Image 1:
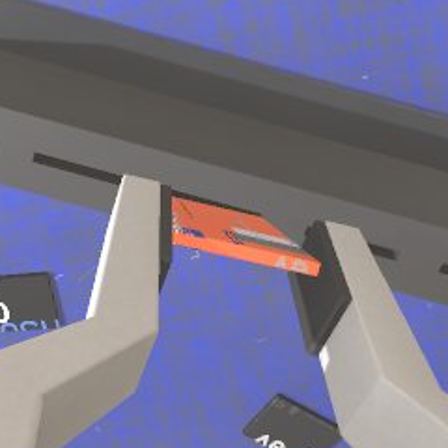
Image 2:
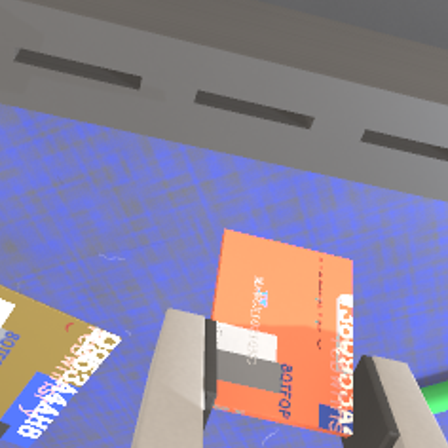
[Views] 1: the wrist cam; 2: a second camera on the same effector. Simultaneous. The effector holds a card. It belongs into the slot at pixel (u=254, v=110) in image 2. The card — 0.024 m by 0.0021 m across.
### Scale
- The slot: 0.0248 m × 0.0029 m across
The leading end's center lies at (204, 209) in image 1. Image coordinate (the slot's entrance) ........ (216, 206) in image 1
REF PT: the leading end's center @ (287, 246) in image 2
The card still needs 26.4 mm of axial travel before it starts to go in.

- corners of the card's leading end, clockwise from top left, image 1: (148, 190), (261, 217), (258, 226), (146, 201)
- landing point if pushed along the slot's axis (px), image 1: (201, 154)

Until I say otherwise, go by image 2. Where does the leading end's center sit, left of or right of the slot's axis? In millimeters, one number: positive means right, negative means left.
0
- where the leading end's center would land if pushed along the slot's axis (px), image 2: (270, 171)
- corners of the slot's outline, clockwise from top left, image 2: (197, 89), (315, 117), (309, 129), (193, 102)

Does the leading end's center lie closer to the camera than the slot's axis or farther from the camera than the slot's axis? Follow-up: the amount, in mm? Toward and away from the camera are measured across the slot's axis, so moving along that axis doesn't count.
15 mm farther
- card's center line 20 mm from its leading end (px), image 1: (226, 233)

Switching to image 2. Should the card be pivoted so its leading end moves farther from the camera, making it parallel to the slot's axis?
yes

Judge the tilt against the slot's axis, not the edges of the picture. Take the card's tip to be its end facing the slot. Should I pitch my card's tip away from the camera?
Yes.
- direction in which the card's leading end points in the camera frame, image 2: [0.15, -0.82, 0.55]
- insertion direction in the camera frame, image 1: [0.08, -0.35, 0.93]
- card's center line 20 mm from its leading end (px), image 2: (280, 347)
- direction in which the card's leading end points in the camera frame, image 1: [-0.07, -0.04, 1.00]

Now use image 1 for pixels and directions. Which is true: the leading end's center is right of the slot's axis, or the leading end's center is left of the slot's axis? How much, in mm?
3 mm left

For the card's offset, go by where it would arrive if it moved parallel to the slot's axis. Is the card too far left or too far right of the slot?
left
